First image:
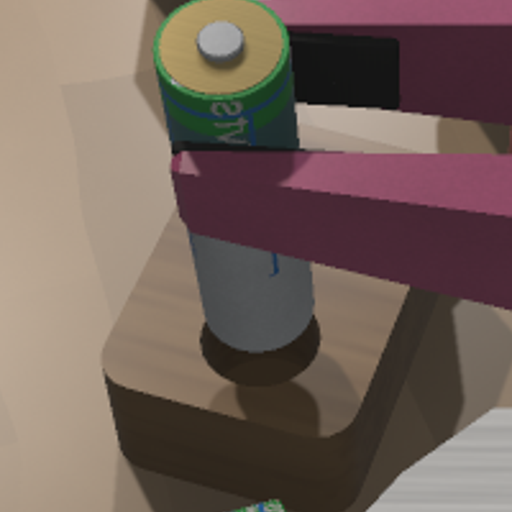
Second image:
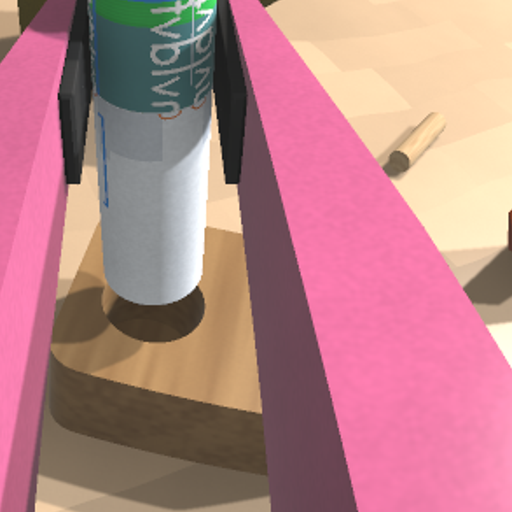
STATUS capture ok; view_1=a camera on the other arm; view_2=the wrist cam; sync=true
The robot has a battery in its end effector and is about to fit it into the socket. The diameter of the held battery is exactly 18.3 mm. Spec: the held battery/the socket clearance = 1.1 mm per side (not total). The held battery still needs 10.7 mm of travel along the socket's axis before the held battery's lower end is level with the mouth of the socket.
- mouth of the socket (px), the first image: (260, 338)
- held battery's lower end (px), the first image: (259, 305)
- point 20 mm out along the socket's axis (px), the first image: (253, 262)
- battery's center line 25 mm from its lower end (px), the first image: (246, 217)
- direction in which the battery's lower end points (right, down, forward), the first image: [0.00, 0.46, 0.89]
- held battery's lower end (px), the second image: (153, 269)
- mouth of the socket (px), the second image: (153, 301)
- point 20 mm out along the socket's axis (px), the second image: (165, 233)
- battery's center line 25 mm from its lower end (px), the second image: (152, 169)
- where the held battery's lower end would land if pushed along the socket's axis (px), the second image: (147, 303)
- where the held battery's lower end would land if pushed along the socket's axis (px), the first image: (262, 344)
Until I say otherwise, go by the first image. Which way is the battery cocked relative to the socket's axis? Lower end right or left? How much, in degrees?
2 degrees right
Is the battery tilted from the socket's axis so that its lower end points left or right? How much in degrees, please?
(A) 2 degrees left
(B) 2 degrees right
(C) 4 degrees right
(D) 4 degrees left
B
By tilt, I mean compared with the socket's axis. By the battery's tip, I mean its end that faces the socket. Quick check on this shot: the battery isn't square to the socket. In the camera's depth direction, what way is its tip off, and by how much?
Away from the camera, 6°
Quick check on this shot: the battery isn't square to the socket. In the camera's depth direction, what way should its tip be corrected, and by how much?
Toward the camera, 6°
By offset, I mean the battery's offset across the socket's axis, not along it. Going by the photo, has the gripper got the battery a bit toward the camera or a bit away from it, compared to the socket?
A bit toward the camera, 1.4 mm.
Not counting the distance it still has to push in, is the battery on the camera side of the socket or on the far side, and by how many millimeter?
On the camera side, 1.4 mm.
